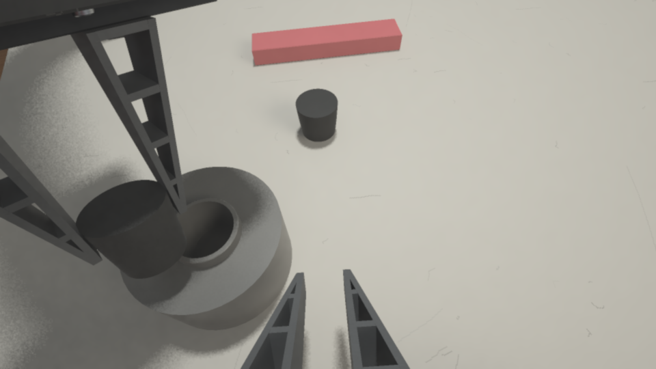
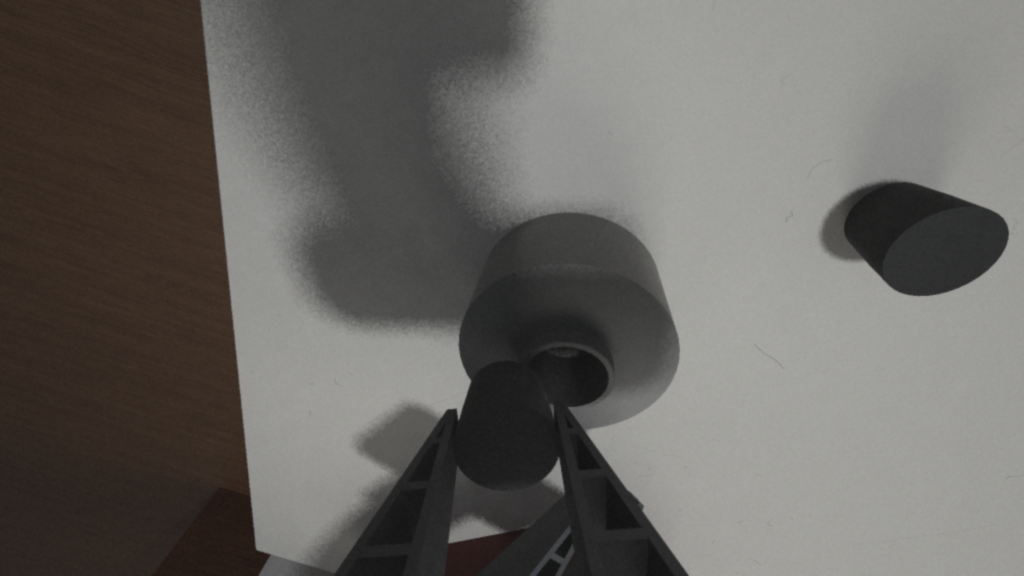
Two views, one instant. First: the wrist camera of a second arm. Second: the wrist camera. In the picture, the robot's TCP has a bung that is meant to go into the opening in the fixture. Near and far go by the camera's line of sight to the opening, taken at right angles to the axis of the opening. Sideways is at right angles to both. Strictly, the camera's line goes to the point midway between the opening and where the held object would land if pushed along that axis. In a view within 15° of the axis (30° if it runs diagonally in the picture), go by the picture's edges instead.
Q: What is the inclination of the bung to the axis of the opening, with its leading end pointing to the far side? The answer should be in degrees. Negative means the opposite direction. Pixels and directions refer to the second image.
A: 15

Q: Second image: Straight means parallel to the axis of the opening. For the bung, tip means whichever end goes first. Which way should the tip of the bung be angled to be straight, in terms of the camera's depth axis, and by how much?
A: Toward the camera, 15°

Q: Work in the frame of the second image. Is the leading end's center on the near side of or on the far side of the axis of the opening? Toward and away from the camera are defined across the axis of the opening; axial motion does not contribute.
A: far side

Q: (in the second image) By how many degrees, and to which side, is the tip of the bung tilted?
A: 8° to the left
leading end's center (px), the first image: (155, 251)
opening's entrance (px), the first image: (202, 228)
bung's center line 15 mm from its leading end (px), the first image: (139, 229)
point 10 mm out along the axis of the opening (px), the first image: (194, 218)
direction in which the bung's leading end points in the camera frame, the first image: [0.08, 0.76, 0.64]
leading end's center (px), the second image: (506, 394)
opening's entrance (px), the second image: (566, 378)
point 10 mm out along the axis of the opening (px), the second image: (565, 399)
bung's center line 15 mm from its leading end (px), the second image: (506, 420)
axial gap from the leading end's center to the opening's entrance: 8.7 mm
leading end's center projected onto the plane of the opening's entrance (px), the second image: (509, 376)
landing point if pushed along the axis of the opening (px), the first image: (164, 258)

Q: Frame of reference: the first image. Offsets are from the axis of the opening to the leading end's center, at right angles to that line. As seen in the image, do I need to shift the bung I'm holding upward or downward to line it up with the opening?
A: upward

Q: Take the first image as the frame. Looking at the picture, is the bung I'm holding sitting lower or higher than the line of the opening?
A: lower
